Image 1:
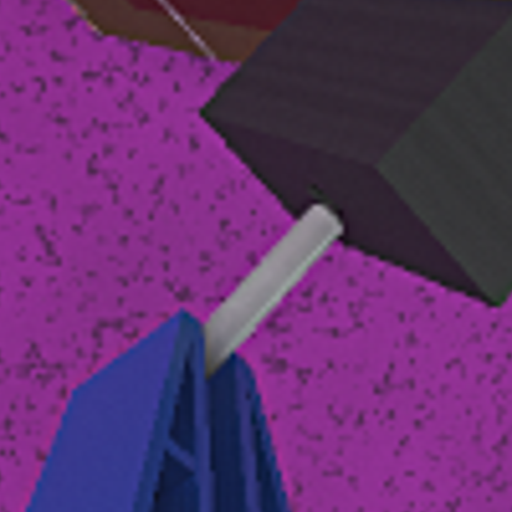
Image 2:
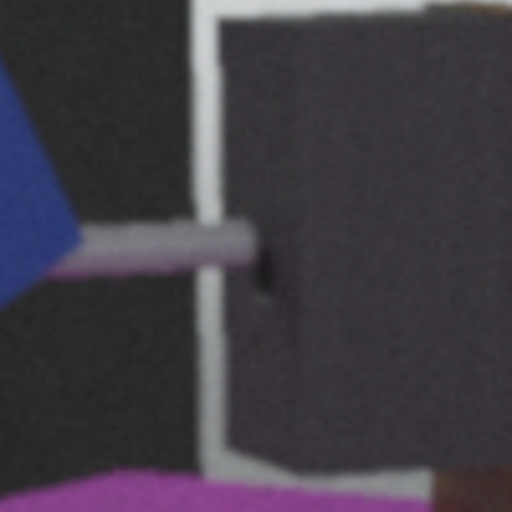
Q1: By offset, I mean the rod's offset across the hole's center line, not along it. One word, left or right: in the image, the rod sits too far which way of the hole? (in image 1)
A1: right

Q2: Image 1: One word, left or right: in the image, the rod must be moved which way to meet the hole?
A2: left

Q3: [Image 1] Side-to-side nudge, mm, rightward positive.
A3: -2 mm

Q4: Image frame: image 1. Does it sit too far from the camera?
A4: No.

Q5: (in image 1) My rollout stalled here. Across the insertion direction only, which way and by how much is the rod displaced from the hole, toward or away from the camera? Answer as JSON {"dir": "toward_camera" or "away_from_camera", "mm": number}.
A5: {"dir": "toward_camera", "mm": 2}
